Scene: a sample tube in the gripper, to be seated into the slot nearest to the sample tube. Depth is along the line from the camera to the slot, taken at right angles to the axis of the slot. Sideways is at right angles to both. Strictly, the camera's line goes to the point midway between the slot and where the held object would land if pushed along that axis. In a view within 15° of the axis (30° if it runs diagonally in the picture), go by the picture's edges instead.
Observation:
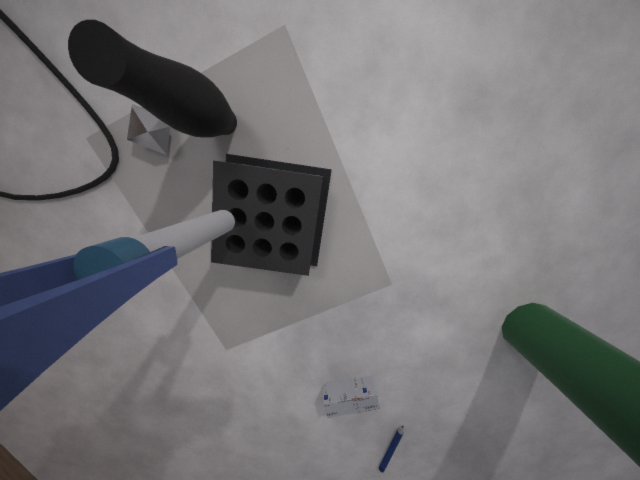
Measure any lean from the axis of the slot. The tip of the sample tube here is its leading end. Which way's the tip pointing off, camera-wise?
Toward the camera.

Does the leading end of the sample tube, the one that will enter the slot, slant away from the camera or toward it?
toward

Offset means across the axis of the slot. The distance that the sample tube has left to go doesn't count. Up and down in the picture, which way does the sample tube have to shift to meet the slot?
Down

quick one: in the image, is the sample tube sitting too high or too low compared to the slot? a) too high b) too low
a
